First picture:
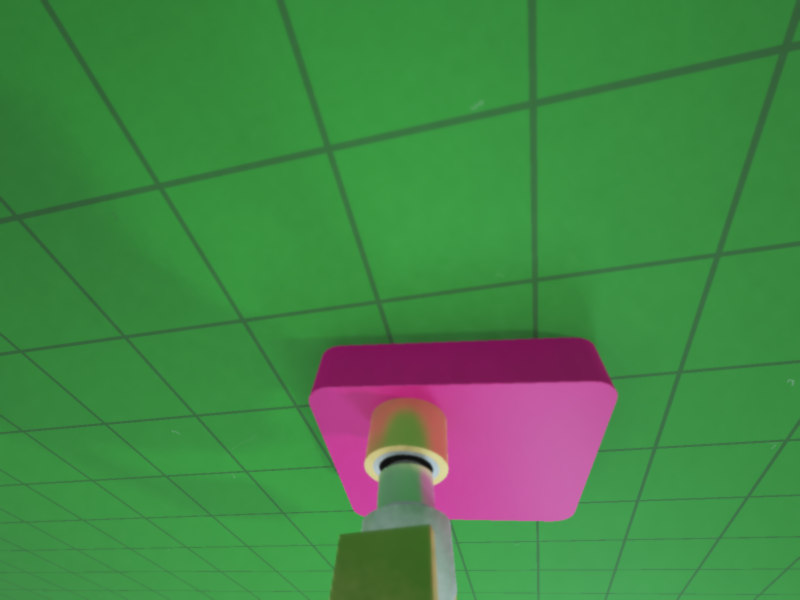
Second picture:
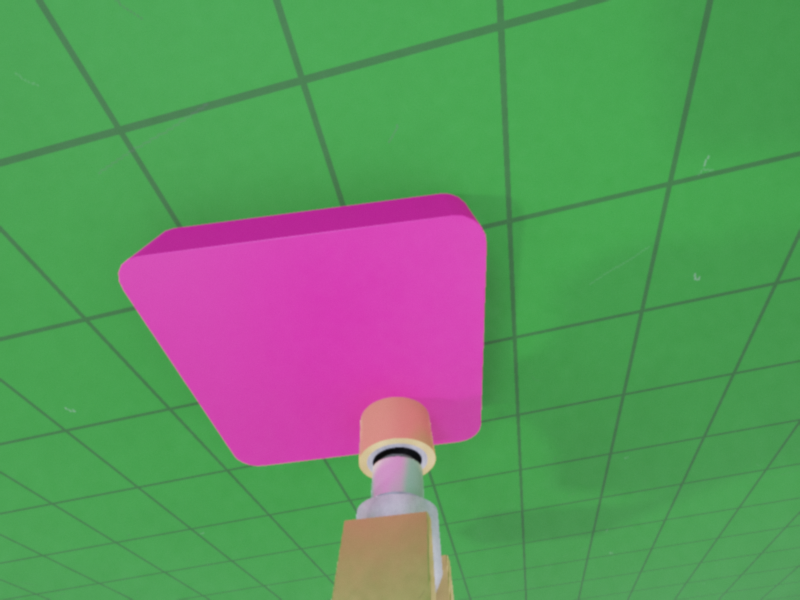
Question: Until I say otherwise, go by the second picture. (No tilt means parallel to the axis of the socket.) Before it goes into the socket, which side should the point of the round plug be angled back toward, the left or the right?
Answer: It should be angled back toward the left.

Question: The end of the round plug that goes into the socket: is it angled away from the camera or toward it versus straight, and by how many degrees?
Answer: Toward the camera, 2°
